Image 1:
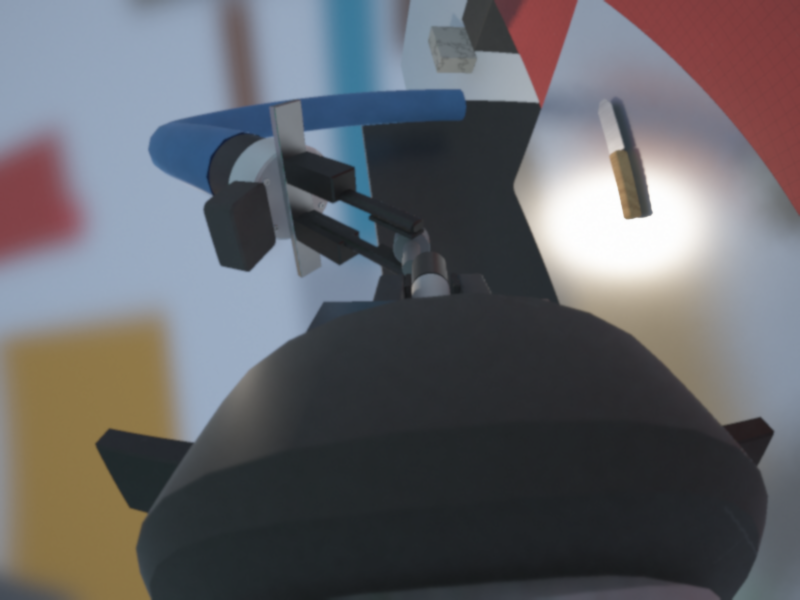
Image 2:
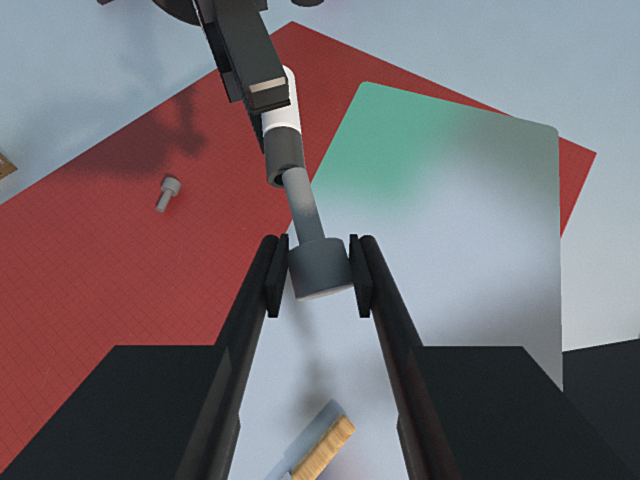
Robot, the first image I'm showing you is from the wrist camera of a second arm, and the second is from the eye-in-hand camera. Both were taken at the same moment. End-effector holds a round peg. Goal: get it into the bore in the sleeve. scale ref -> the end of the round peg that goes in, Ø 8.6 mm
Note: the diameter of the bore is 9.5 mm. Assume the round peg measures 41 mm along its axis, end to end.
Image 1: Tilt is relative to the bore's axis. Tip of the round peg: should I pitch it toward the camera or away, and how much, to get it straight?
Away, 8°
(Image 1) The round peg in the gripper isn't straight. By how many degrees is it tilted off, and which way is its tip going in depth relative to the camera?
8°, tip toward the camera
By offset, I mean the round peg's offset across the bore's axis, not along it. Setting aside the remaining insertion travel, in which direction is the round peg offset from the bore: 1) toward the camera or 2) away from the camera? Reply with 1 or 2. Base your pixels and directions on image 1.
2
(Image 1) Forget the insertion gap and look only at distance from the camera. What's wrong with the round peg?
Too far from the camera.
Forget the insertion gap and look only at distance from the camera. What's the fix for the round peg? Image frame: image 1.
Move it toward the camera.
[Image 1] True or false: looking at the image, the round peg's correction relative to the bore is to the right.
True
